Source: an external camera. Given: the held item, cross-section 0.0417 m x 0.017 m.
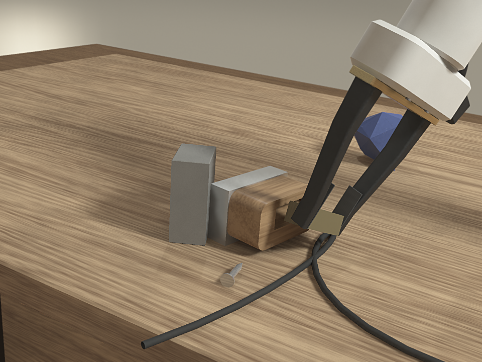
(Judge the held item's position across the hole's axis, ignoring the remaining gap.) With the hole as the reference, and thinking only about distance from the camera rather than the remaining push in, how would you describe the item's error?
Further from the camera than the target

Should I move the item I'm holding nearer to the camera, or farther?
I should move it nearer.

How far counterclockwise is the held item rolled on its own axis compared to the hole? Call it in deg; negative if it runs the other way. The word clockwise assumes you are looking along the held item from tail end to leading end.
-23

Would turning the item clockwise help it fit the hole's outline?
No.

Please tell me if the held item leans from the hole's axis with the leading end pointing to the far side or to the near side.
Far side

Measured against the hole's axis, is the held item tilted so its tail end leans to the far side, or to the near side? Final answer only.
Near side

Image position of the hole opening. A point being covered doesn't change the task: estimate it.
[292, 212]

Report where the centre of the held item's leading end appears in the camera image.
[303, 214]

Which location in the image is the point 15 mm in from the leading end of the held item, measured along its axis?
[316, 219]

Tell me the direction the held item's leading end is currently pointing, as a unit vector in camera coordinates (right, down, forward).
[-0.65, -0.19, 0.73]

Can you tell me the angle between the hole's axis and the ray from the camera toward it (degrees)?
57

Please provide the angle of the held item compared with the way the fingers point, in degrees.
71

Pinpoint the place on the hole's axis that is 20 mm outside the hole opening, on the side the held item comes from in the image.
[311, 220]

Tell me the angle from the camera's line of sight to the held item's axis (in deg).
49

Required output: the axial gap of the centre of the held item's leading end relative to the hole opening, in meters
0.007

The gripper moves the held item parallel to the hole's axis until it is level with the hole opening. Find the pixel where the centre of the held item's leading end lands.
[296, 212]

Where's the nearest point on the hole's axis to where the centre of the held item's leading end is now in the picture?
[299, 215]

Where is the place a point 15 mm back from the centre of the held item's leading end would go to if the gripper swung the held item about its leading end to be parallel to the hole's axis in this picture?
[318, 220]
